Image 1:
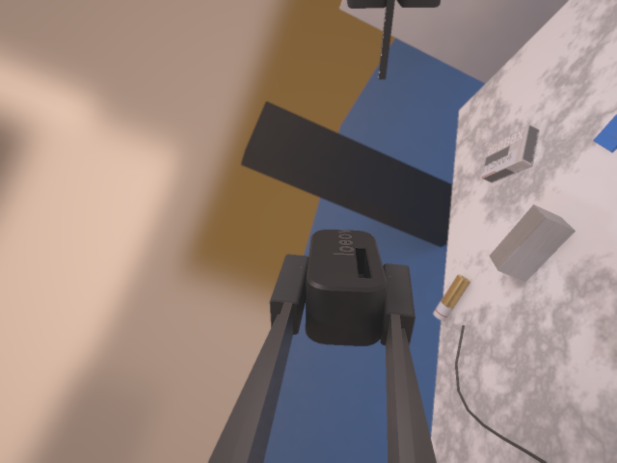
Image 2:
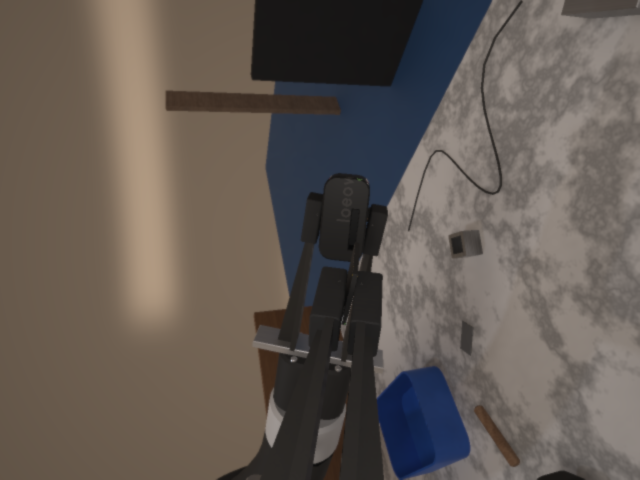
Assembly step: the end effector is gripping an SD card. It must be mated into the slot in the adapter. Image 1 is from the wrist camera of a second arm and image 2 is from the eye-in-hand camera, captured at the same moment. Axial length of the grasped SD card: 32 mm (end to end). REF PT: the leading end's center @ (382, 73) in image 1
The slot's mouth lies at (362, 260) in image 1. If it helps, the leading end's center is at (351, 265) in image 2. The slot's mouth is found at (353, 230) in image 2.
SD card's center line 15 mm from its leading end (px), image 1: (388, 20)
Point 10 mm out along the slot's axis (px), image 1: (364, 237)
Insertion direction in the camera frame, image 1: [-0.02, 0.92, 0.38]
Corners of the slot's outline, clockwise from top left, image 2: (352, 209), (359, 210), (354, 250), (347, 249)
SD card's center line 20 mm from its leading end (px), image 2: (350, 285)
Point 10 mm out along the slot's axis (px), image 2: (353, 233)
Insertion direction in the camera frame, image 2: [0.11, -0.24, 0.96]
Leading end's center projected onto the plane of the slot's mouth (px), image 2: (354, 232)
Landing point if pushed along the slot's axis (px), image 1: (365, 262)

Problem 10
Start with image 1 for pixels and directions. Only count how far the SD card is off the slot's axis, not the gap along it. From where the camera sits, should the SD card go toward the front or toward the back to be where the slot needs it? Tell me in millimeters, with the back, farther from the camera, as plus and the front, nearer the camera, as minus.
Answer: +1 mm

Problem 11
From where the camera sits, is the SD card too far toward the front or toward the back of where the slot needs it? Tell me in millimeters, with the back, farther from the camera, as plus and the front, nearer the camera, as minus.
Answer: -1 mm

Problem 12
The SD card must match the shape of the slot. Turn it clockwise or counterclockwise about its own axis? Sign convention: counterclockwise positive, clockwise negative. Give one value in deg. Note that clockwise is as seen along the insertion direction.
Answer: 6.1

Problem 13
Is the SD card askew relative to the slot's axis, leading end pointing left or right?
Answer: Left

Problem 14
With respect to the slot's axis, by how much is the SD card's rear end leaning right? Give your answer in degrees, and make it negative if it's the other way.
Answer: 1.7

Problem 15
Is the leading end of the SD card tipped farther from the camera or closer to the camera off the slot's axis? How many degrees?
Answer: 8.4° farther

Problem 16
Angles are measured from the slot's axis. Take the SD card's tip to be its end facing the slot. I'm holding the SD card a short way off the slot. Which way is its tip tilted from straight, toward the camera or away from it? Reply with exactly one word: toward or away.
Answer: away

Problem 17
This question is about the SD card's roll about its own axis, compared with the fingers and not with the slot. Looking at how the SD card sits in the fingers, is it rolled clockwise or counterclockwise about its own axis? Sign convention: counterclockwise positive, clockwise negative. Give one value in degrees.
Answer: -6.3

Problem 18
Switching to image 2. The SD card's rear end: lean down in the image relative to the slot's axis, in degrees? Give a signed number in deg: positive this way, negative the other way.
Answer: 8.6

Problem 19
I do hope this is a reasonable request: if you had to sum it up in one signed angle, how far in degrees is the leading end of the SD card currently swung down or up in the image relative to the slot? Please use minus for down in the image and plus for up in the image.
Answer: +8.6°

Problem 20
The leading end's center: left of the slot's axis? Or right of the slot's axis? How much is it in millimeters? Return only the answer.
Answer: 1 mm right

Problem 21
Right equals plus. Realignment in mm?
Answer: -1 mm
